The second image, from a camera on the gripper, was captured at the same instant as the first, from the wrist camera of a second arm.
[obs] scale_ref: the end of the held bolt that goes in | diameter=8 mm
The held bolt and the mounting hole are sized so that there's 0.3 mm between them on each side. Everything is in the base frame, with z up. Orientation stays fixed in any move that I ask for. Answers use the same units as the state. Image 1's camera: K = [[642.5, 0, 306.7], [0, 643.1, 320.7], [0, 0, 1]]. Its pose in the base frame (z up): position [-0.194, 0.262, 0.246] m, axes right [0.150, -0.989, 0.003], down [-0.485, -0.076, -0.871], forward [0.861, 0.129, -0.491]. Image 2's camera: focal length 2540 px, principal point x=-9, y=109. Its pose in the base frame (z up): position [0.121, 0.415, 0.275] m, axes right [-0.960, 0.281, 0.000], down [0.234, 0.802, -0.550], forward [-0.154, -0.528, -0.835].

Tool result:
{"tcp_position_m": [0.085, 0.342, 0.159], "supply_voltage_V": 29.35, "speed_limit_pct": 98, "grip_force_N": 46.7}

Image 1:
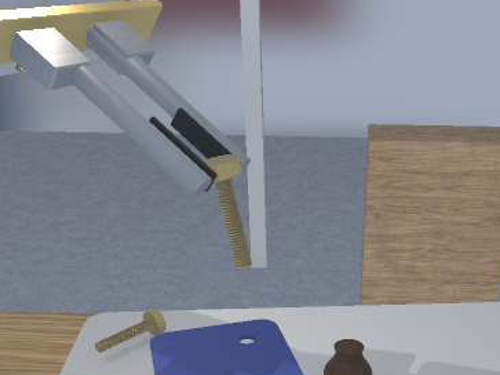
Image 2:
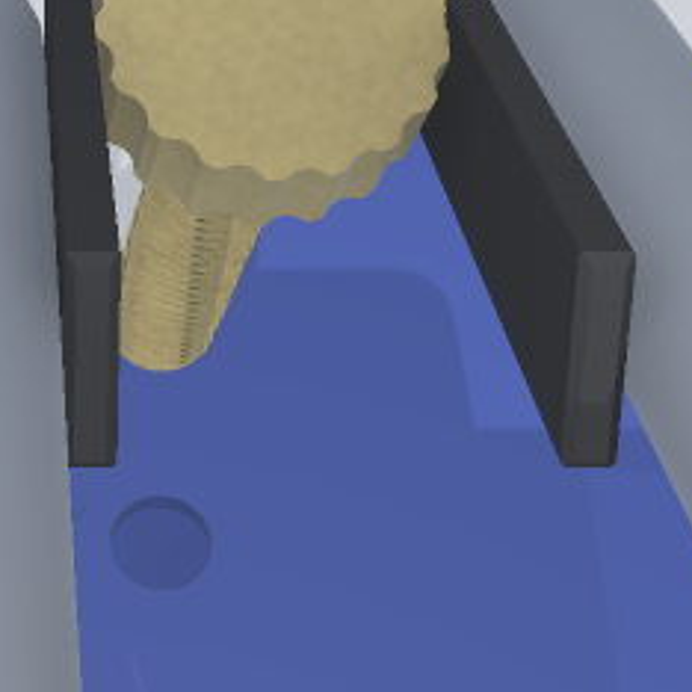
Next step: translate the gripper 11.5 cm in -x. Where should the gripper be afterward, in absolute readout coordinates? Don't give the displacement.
[-0.030, 0.342, 0.159]
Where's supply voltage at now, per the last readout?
29.35 V
